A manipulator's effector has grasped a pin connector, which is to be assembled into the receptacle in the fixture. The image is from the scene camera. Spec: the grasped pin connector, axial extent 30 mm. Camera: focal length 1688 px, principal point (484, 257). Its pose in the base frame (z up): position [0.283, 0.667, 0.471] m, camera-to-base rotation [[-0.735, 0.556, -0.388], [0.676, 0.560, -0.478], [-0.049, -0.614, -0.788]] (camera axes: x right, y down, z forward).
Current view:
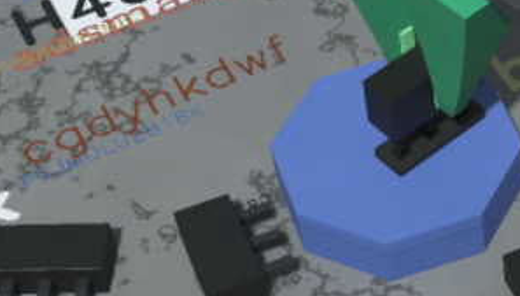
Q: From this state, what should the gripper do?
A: It's lined up and straight, so slide it straight in.
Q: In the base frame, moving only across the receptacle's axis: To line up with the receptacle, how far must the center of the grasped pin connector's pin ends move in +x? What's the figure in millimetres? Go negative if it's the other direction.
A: -1
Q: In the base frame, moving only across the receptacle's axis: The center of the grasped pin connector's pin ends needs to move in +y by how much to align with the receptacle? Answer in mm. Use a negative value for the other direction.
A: 0
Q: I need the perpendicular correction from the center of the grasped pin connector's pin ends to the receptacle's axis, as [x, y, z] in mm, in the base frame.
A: [-0.6, 0.2, 0.0]
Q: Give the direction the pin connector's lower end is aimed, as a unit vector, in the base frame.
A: [0.01, 0.00, -1.00]
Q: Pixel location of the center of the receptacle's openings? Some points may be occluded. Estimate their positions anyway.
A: (430, 129)
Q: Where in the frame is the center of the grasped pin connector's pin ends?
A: (428, 126)
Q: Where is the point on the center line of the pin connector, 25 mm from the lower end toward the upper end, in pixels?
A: (422, 71)
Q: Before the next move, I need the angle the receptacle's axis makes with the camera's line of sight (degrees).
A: 43°
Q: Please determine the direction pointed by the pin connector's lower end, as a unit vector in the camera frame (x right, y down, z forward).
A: [0.04, 0.62, 0.78]
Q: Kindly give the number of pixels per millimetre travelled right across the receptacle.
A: 3.1
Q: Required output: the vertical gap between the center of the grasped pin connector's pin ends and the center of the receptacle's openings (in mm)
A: 2 mm
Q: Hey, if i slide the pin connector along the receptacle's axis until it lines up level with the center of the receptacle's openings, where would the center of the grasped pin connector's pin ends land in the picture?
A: (428, 130)
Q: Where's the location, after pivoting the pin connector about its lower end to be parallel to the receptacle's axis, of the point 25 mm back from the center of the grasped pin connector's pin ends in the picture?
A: (422, 72)
